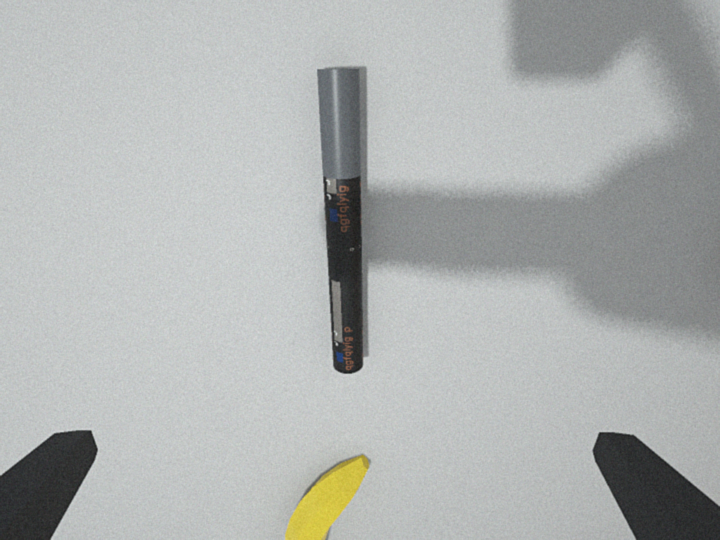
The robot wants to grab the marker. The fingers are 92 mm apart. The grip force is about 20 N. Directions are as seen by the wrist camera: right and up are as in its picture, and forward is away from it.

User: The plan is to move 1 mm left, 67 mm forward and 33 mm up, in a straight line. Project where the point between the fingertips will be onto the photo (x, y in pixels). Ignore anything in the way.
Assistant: [350, 264]

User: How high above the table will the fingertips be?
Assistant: 56 mm

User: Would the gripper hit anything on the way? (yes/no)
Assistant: no

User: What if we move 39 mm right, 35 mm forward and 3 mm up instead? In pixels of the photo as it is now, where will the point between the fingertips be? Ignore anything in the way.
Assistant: [498, 375]

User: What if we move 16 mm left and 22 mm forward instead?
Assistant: [285, 403]

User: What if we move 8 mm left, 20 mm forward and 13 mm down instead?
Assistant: [316, 464]

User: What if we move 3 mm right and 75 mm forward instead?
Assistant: [362, 357]
